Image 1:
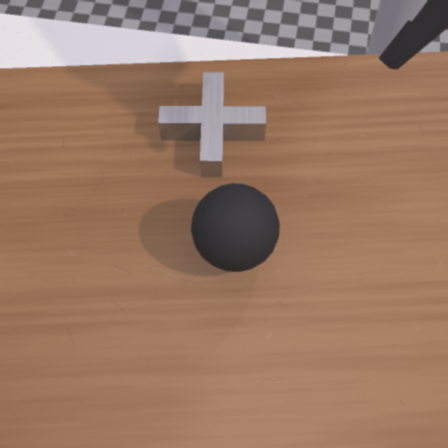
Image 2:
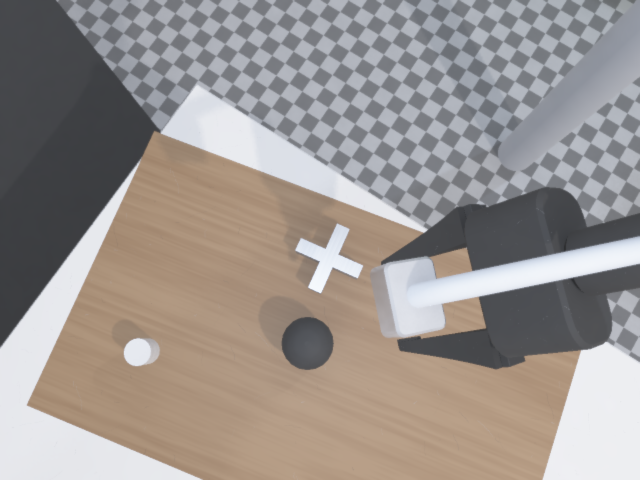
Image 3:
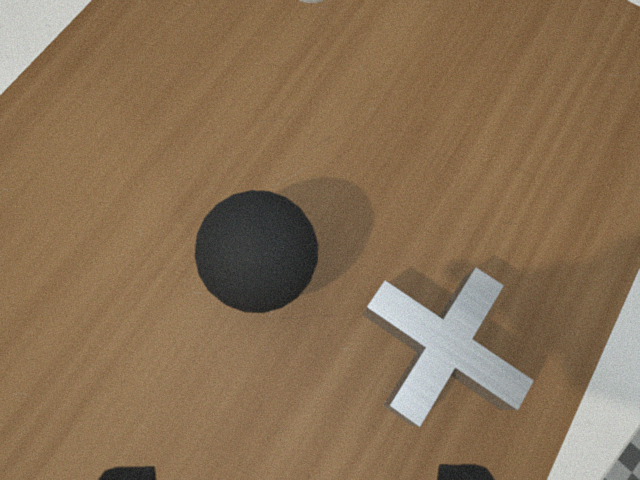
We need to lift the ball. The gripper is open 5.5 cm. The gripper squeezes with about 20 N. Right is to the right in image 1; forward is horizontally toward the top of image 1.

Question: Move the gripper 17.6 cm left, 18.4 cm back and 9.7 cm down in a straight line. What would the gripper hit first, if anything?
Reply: Nothing
